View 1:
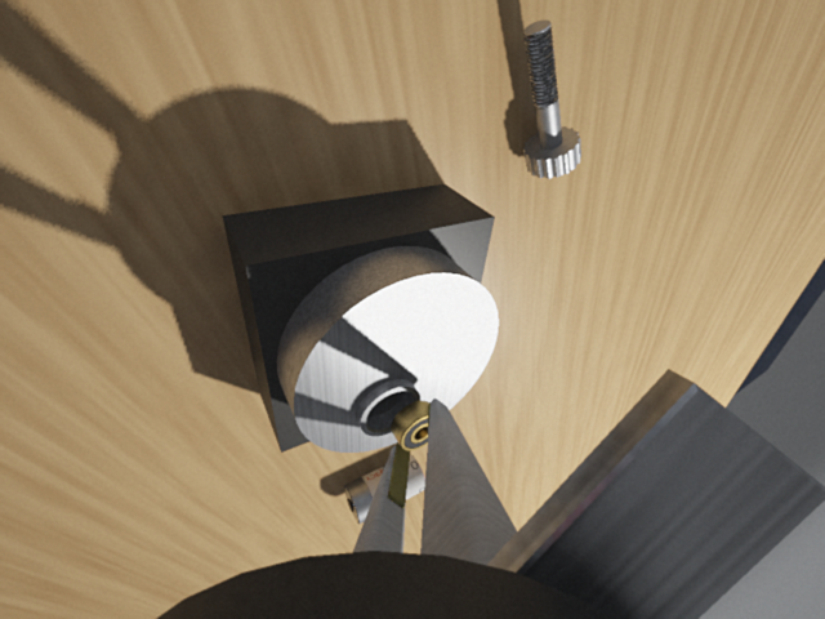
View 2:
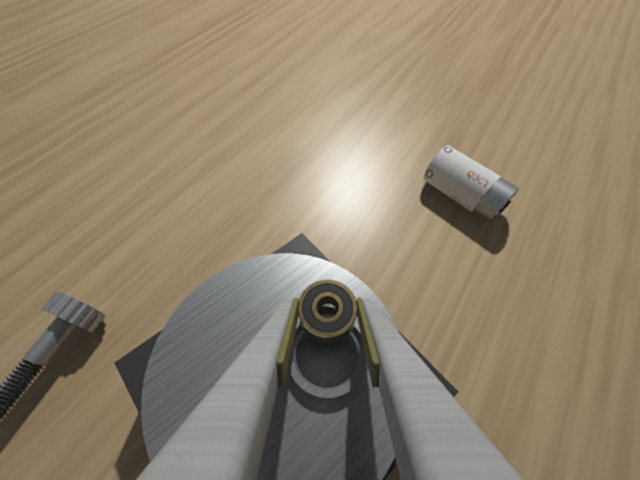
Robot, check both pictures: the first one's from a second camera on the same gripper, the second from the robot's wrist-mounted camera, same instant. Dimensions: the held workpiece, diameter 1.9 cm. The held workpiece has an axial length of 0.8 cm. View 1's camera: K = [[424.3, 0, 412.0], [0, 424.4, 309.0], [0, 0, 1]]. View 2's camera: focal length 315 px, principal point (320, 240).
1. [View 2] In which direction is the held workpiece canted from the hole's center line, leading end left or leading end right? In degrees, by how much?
right, 2°
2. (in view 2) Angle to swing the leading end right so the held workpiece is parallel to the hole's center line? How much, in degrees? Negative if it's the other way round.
-2
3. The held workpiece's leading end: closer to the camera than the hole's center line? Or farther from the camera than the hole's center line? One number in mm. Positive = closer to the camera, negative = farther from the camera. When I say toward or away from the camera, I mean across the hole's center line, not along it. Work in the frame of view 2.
-12.4
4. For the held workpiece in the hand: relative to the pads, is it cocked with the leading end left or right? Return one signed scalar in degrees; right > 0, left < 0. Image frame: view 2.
0
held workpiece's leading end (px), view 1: (411, 418)
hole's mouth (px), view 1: (391, 412)
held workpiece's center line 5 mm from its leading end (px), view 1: (418, 427)
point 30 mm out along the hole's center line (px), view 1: (433, 477)
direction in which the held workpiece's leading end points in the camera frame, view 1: [-0.50, -0.53, 0.69]
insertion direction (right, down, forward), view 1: [-0.49, -0.56, 0.67]
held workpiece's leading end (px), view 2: (327, 314)
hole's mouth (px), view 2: (326, 353)
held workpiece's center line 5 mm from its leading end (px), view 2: (327, 309)
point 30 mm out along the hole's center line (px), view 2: (330, 324)
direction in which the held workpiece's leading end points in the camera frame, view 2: [0.02, 0.52, 0.86]
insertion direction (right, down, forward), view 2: [-0.01, 0.53, 0.85]
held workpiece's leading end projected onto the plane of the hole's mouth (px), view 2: (327, 315)
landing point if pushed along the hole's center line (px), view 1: (411, 417)
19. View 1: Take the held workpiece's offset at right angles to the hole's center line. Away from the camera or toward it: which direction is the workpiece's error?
Away from the camera.
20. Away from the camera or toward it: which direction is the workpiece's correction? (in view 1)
Toward the camera.
